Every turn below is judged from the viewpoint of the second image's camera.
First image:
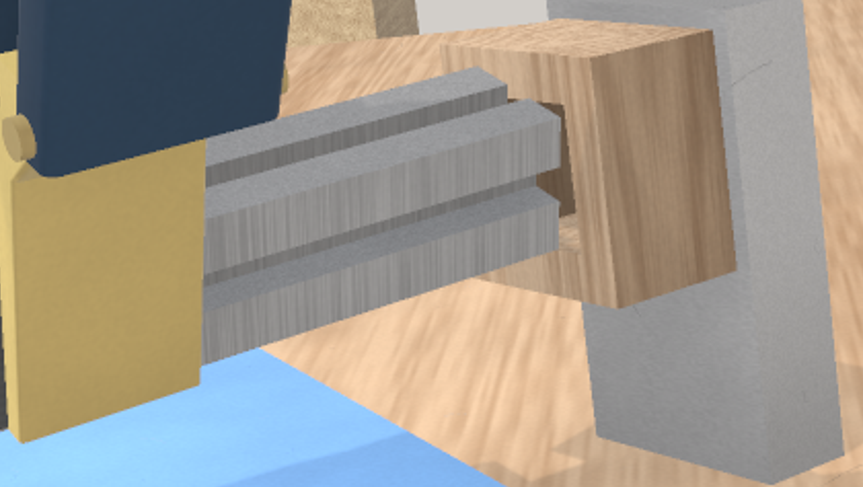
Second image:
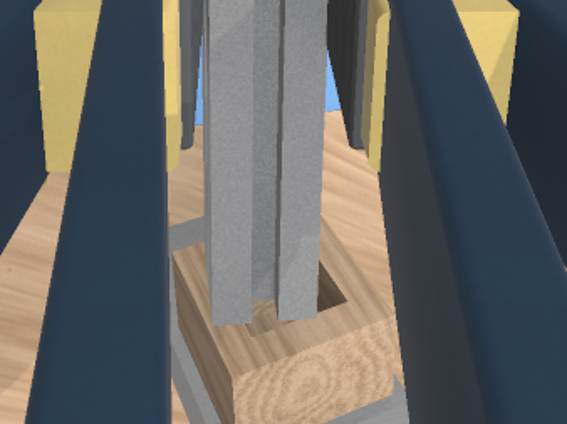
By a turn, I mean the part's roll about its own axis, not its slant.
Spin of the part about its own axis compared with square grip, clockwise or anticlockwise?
Anticlockwise

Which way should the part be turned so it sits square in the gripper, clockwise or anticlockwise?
Clockwise
